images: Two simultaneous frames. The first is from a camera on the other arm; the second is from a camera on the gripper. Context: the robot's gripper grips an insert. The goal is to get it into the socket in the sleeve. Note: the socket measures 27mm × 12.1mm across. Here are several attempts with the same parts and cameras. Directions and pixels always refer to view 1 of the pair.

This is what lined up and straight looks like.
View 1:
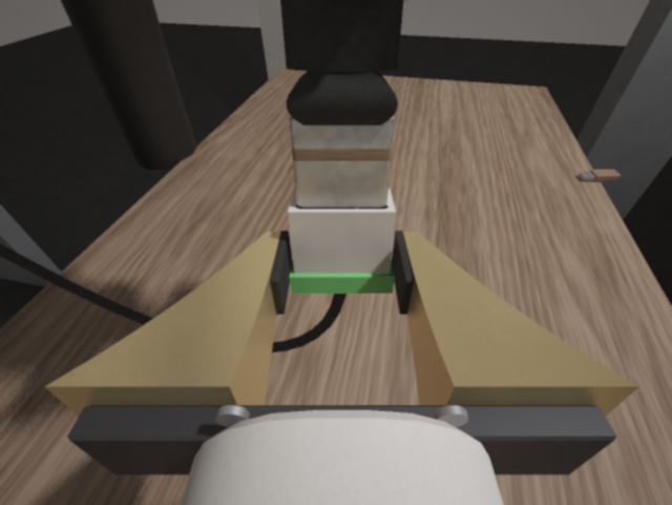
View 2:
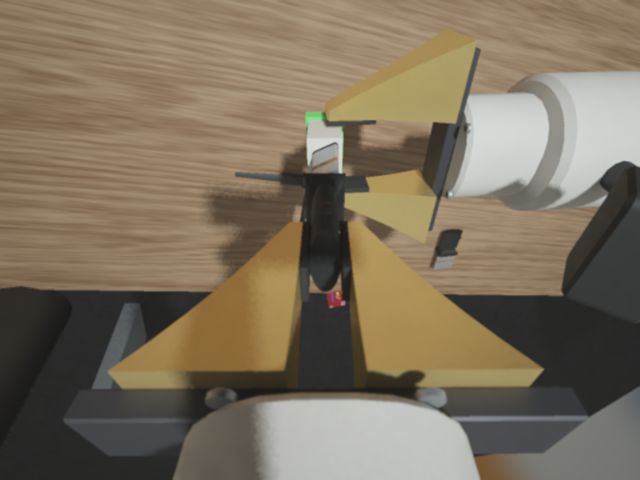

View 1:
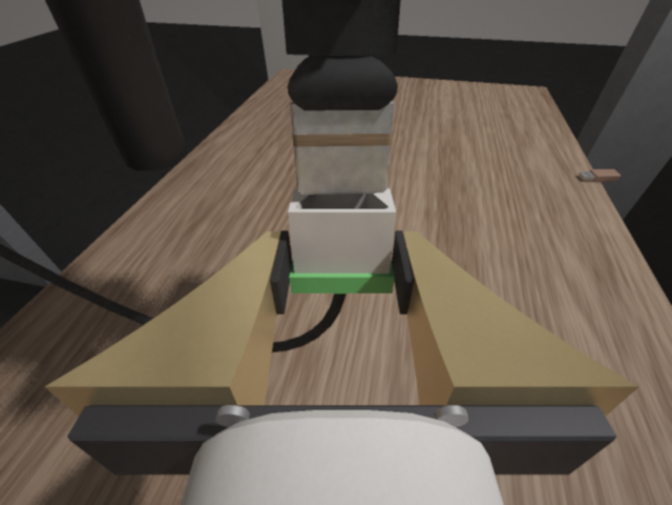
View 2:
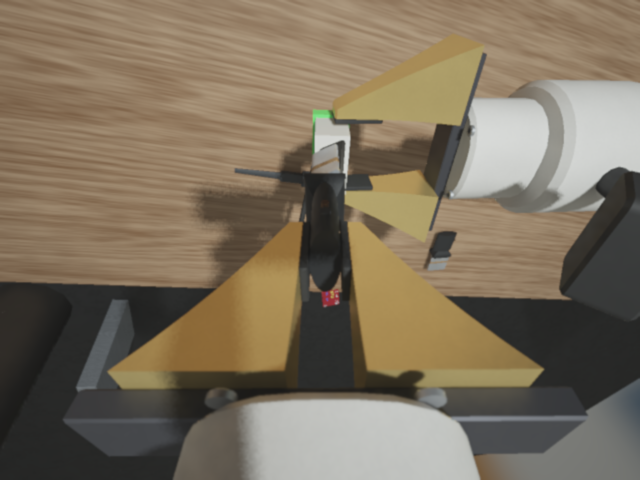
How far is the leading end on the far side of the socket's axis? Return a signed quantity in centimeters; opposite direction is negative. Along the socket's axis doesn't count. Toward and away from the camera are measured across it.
0.30

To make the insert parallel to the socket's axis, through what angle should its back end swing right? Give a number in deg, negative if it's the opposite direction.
0

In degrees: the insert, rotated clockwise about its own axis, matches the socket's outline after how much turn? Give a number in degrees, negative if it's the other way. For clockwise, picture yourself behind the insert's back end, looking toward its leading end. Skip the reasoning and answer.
2

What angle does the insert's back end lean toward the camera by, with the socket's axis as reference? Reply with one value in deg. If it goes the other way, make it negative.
0

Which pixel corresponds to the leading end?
[341, 186]

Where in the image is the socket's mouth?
[342, 199]

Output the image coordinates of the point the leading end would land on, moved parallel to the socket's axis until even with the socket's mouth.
[341, 195]

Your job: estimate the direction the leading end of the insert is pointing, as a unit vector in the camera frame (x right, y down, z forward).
[0.00, 0.82, 0.58]
